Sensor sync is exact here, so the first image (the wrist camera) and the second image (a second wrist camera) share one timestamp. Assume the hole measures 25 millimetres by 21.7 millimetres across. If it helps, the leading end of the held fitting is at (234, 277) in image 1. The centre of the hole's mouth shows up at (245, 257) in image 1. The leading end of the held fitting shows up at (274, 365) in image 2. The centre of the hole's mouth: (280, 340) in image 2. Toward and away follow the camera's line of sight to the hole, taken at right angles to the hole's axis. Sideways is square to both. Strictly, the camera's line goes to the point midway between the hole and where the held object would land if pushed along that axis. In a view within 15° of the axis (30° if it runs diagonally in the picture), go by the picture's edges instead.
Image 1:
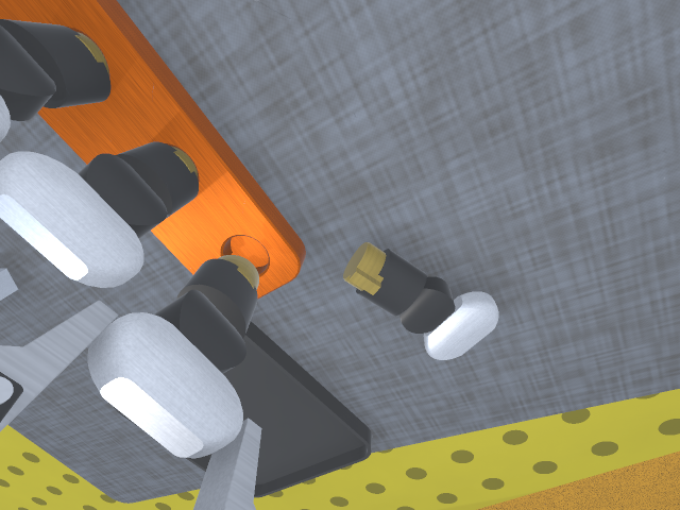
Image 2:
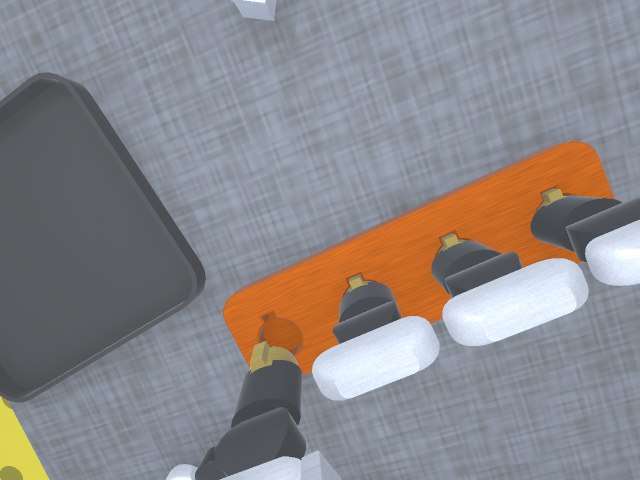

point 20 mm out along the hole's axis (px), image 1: (228, 281)
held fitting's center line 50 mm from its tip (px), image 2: (257, 470)
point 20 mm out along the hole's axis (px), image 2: (271, 360)
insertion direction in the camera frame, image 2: [0.08, -0.17, 0.98]
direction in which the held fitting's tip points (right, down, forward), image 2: [-0.01, -0.32, 0.95]
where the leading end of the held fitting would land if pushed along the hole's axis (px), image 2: (282, 345)
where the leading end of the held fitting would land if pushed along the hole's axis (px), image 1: (250, 254)
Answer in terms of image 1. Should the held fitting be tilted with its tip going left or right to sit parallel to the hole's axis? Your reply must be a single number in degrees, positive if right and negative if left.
3
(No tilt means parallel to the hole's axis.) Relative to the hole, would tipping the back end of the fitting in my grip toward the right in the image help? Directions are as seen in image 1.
No
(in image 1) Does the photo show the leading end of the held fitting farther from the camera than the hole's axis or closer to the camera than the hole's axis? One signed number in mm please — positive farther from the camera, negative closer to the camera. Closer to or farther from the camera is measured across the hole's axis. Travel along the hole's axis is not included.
-3.0
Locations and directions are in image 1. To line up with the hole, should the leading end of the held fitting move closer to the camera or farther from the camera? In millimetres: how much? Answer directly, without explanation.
farther, 3.0 mm
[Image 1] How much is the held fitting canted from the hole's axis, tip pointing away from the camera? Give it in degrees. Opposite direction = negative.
10
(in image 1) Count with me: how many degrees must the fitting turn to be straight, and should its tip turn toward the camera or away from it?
10 degrees, toward the camera.
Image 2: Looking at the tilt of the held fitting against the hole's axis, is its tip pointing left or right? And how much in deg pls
left, 8°
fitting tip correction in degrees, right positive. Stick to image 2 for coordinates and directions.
8
